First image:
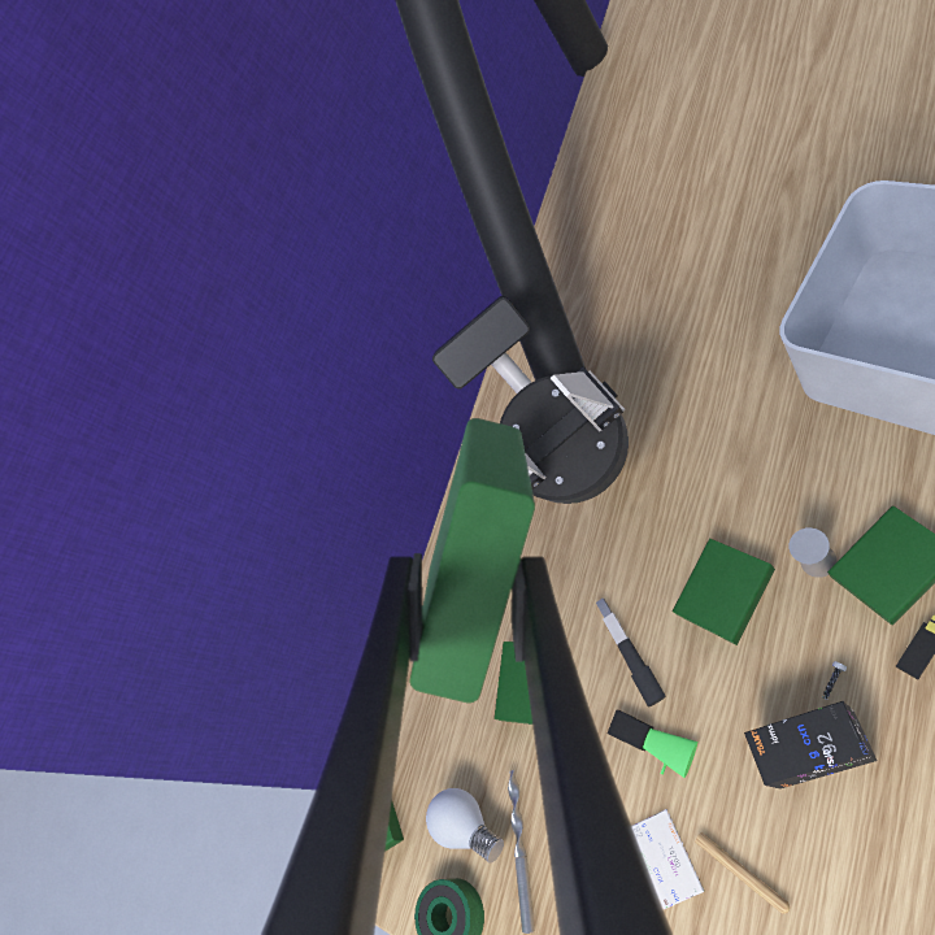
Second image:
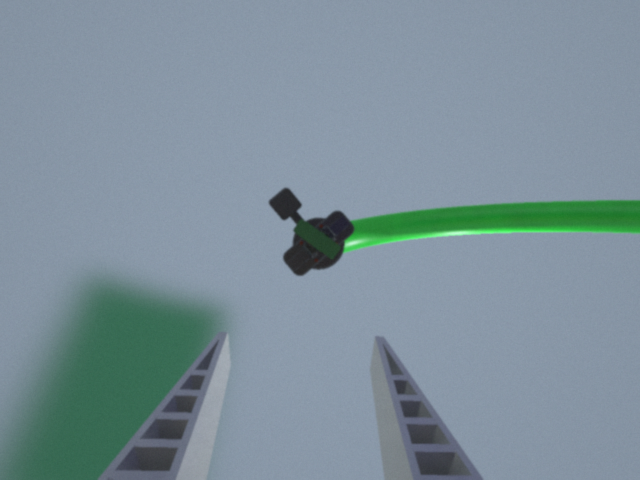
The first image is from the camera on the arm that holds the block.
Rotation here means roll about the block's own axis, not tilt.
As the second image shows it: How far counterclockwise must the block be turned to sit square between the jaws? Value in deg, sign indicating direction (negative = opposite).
-14.3
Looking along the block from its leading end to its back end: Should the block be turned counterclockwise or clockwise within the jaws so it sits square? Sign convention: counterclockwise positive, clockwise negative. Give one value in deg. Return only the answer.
-14.3
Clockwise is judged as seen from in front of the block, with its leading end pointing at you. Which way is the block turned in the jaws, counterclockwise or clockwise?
counterclockwise
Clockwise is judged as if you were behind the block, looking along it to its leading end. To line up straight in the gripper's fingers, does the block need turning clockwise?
no
